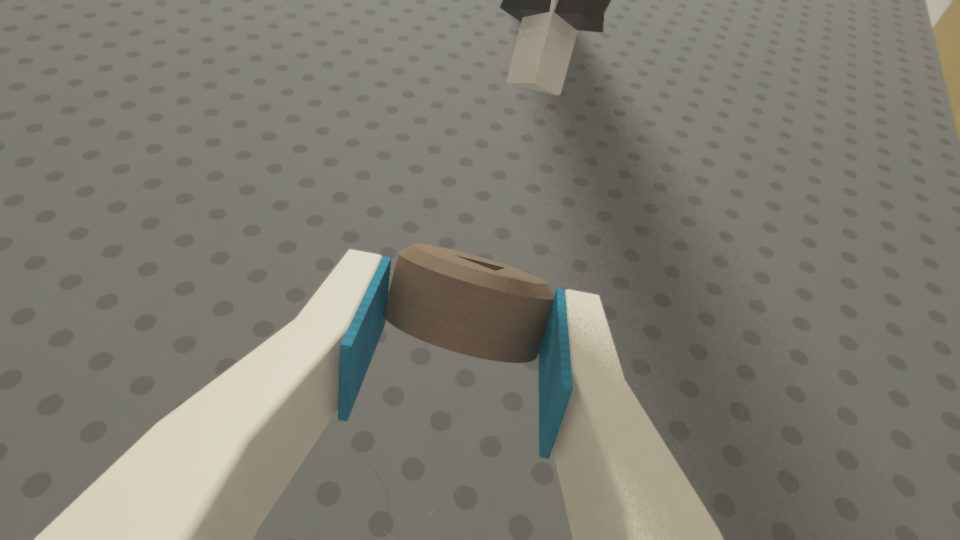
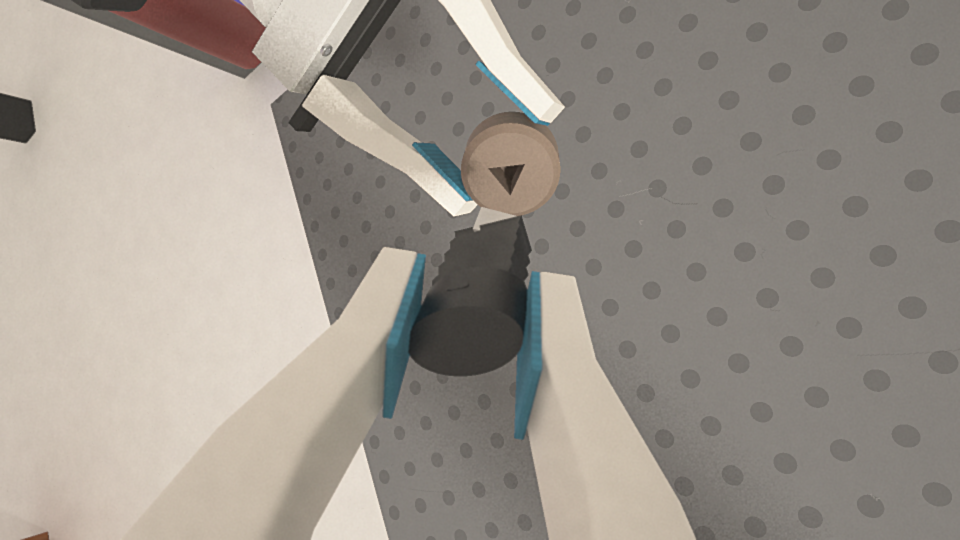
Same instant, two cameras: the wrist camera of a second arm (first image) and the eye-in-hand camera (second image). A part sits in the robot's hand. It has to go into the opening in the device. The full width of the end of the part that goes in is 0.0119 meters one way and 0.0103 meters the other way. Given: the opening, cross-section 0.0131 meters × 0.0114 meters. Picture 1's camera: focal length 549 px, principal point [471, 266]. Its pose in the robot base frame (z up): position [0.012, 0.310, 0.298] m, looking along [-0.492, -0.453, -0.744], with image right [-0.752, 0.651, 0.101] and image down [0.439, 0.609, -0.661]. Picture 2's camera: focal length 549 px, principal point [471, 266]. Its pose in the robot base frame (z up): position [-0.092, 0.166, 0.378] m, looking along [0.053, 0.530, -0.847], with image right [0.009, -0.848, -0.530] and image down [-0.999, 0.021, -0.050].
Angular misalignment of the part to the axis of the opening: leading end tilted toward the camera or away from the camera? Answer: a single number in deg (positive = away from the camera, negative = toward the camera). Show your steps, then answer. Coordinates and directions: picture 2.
If it were straight, the part would be seen about 28° from end-on
It's seen about 23° from end-on
Its rear end leans 28 - 23 = 5° toward the camera, so its leading end points away from the camera
Answer: 5
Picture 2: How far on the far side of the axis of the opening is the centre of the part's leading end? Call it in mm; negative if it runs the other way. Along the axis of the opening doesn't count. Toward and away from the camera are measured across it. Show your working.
Picture 2: leading end at [498, 222], opening at [507, 176]
Picture 1: leading end at [533, 87], opening at [484, 264]
Let g be the gap along the axis, d the offset away from picture 2's camera, and s the offset to the right in picture 2
s ≈ -1.4 mm
In picture 2 it looks 13.4 mm out along the axis: 0.39 g + 0.92 d + 0.01 s = 13.4
In picture 1 it looks 38.0 mm out along the axis: 1.0 g + 0.06 d + 0.07 s = 38.0
Solving: g = 38.2 mm, d = -1.6 mm
Answer: -1.6
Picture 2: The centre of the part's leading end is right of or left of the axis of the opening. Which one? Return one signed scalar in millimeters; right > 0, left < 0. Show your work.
Leading end at [498, 222], opening at [507, 176]
Gap along the axis ≈ 38.4 mm
Pushed straight in, it lands at [504, 171]
Its miss has a component of 3.9 px left
Scale that way ≈ 2.84 px/mm
Offset = 3.9 / 2.84 = 1.4 mm
Answer: -1.4
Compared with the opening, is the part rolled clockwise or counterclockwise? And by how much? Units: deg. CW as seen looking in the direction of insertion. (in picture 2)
21° clockwise
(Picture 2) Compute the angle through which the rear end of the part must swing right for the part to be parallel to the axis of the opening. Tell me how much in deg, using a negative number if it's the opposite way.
4
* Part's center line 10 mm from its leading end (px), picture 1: [546, 37]
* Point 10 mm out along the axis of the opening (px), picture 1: [497, 220]
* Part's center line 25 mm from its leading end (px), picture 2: [487, 259]
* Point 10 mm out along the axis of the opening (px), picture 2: [506, 187]
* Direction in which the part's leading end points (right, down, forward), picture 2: [0.15, -0.45, 0.88]
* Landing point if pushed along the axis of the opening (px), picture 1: [482, 264]
